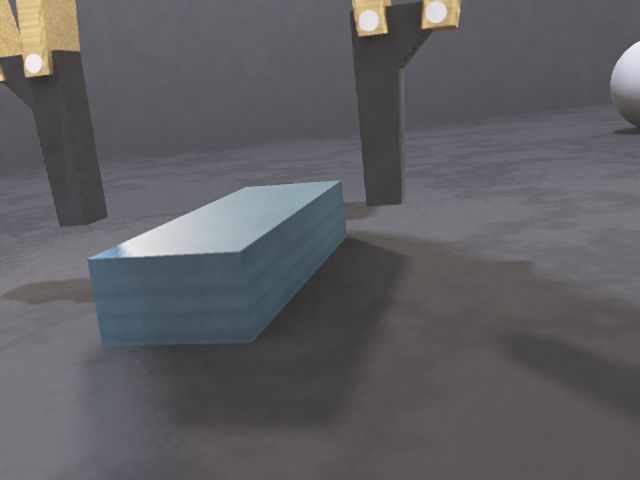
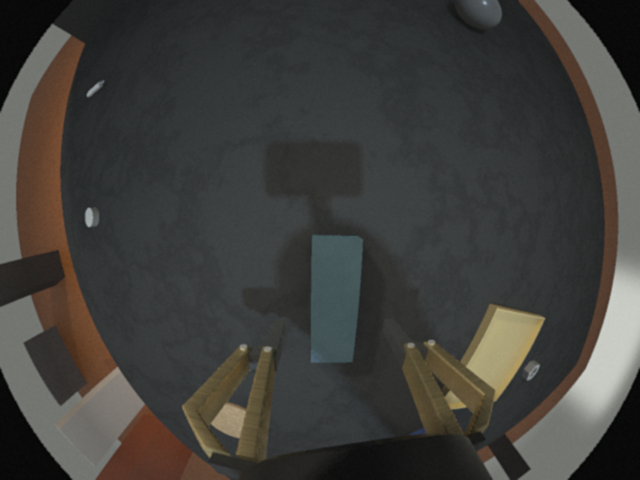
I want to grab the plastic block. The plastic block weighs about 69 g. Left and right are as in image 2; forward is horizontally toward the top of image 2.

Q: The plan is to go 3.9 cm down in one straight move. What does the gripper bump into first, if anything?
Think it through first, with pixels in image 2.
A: Path of the gripper's tip: [335, 327] to [332, 306]
Height above the table: 2.2 cm to -1.7 cm
After 2.3 cm, a finger hits the table at [385, 307].
Answer: The table
